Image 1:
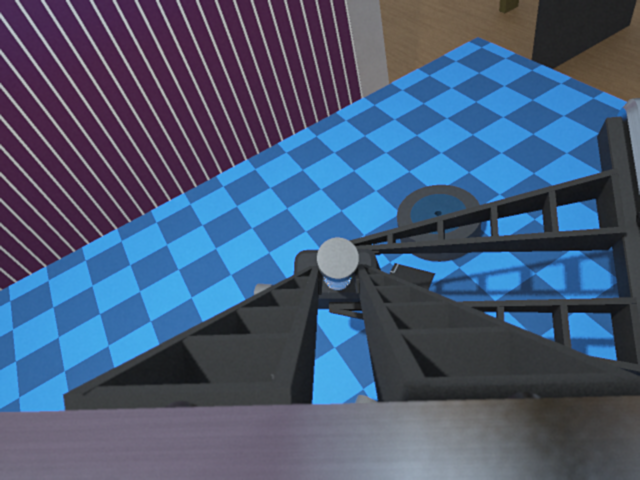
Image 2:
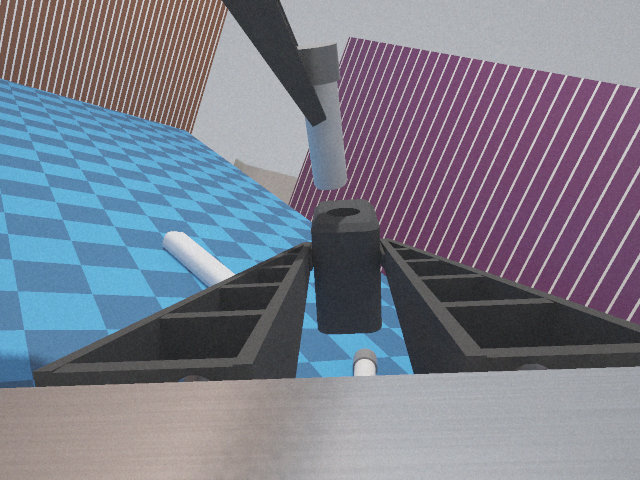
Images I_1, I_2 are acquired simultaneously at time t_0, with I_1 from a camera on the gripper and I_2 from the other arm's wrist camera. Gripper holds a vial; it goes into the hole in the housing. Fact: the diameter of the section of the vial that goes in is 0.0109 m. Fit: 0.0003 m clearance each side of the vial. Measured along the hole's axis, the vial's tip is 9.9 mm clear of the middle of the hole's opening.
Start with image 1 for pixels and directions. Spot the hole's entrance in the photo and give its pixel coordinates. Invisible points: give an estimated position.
x=338, y=273
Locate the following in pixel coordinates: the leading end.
x=337, y=276
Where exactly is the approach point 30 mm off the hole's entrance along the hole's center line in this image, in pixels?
x=324, y=255
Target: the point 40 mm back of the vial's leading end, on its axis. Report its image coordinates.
x=337, y=259
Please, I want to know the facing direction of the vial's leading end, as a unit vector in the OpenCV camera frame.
[0.04, 0.22, 0.98]
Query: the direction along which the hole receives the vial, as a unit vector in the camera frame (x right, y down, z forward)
[0.20, 0.28, 0.94]
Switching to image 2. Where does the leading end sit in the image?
x=330, y=184
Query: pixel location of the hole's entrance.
x=343, y=212
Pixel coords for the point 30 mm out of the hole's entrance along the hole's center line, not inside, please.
x=338, y=119
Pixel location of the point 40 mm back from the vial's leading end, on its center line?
x=315, y=54
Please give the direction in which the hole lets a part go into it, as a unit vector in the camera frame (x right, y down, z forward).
[0.06, 0.95, 0.30]
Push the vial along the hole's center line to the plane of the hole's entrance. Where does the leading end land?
x=332, y=213
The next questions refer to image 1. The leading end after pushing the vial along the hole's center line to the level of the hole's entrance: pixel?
x=341, y=281
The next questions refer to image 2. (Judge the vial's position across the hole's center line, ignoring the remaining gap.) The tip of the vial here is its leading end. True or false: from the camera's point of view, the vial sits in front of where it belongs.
True
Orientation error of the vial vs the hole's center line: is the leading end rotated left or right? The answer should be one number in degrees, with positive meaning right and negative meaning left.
4
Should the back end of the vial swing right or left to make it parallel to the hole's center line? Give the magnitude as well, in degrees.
right, 4°
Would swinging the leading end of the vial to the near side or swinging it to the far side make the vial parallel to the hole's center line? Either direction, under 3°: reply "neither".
near side
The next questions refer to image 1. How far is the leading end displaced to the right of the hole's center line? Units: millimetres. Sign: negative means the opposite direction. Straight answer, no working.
1.5
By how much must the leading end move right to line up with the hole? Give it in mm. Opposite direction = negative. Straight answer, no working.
-1.5
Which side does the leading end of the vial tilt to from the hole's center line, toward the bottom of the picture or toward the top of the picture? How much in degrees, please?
up, 4°
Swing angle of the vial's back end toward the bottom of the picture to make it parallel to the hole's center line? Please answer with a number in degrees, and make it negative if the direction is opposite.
-4
